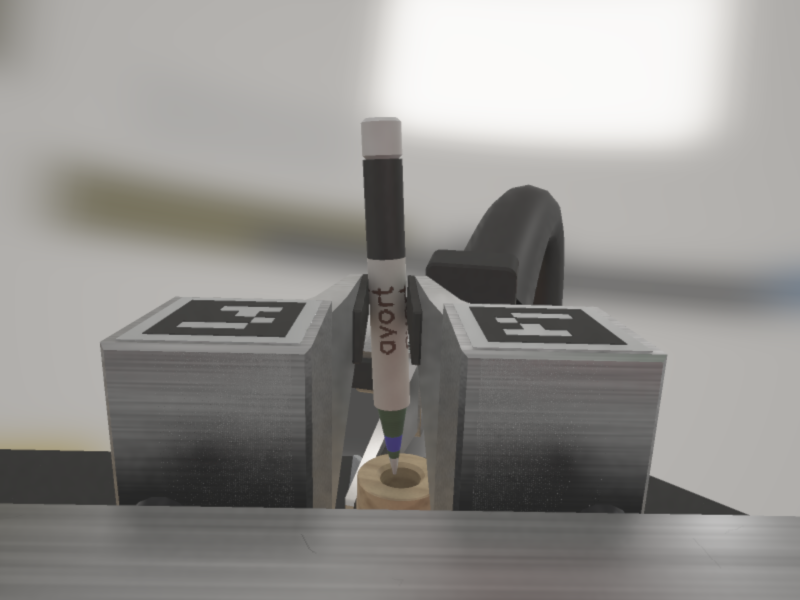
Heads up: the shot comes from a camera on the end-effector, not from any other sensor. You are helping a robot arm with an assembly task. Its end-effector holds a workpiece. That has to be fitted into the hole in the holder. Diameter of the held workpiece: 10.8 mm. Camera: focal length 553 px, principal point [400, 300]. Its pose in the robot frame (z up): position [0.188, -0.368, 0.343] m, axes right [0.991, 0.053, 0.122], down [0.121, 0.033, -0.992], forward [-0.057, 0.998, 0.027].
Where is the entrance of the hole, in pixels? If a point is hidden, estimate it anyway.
[400, 474]

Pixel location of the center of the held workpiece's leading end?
[394, 473]

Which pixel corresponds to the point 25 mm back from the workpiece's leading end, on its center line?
[391, 398]

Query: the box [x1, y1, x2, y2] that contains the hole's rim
[380, 463, 420, 486]

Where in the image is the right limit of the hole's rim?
[421, 475]

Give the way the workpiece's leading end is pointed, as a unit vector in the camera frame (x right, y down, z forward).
[0.03, 0.97, 0.24]

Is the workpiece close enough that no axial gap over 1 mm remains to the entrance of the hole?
yes

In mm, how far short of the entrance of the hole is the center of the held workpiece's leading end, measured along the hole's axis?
0.7 mm

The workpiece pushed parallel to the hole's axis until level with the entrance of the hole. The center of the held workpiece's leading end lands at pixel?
[394, 475]

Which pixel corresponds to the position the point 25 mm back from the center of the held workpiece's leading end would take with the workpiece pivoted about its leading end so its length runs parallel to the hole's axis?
[396, 398]

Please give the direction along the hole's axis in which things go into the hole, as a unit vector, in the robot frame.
[0.08, 0.26, -0.96]

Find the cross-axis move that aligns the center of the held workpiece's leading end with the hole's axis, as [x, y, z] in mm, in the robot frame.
[1.8, 0.6, 0.3]

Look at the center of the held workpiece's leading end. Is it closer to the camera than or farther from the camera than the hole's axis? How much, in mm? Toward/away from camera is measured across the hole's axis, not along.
0.6 mm closer

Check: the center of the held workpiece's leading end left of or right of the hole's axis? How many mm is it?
1.8 mm left

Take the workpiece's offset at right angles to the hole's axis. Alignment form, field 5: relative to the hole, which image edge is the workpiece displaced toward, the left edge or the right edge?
Left edge

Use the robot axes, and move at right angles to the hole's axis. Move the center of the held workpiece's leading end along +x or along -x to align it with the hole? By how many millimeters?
1.8 mm +x

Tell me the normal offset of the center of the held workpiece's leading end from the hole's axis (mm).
1.9
